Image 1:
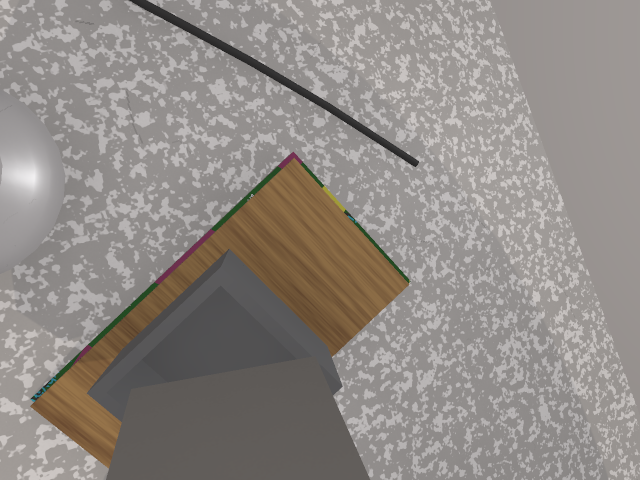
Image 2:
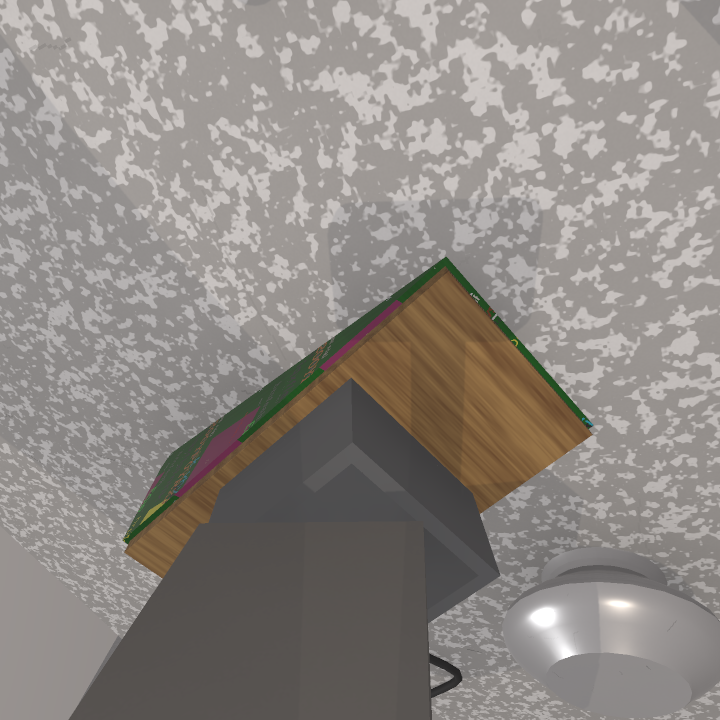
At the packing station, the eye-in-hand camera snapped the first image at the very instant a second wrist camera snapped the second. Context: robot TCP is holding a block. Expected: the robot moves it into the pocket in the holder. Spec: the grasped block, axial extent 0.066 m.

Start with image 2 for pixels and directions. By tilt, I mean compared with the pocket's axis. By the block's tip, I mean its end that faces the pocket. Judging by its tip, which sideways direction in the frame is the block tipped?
Right
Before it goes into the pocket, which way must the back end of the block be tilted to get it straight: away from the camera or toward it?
The back end must be tilted 8° away from the camera.
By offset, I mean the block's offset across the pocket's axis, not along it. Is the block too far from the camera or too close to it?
Too close to the camera, by 7 mm.
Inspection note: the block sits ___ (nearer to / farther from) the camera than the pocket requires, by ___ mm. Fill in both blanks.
Nearer to, 7 mm
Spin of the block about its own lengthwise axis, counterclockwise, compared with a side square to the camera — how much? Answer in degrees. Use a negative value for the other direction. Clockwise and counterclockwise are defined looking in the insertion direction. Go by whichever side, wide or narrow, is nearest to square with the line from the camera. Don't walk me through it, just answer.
16
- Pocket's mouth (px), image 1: [219, 389]
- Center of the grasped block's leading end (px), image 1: [236, 444]
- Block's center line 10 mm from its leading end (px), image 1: [238, 469]
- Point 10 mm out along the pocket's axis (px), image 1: [216, 404]
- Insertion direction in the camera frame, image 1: [-0.13, -0.15, 0.98]
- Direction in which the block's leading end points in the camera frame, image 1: [-0.25, -0.28, 0.93]
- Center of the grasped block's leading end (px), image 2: [319, 615]
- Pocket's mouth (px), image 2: [347, 574]
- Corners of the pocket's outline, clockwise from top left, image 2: [214, 572], [351, 463], [478, 575], [344, 665]
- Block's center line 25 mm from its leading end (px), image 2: [298, 708]
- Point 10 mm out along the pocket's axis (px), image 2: [347, 603]
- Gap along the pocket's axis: 20 mm
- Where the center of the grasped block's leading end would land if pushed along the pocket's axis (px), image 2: [322, 554]
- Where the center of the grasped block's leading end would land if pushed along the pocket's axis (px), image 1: [240, 408]
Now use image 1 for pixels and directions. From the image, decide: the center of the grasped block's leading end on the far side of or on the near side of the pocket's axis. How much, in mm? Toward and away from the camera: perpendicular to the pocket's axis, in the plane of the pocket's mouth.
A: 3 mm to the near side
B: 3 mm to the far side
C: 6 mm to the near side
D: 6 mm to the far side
D
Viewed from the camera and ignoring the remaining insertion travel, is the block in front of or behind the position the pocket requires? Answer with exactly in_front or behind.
behind
